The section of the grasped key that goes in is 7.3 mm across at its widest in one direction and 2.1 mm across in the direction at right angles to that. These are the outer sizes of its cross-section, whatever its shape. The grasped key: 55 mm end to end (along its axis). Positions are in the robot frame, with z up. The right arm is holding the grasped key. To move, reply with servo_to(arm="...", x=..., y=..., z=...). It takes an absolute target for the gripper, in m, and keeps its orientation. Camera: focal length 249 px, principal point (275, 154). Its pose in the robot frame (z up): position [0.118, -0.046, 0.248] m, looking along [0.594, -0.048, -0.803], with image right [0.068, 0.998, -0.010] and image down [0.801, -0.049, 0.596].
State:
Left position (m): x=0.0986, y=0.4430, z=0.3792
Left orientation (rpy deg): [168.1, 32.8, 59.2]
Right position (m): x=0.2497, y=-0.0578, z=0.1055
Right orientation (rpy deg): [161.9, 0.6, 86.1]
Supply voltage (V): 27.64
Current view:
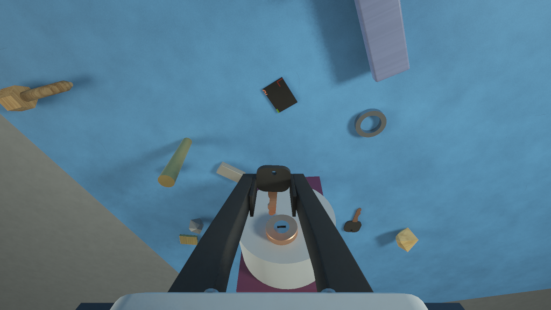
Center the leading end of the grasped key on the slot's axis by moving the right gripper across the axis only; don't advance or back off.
servo_to(arm="right", x=0.2497, y=-0.0496, z=0.1109)
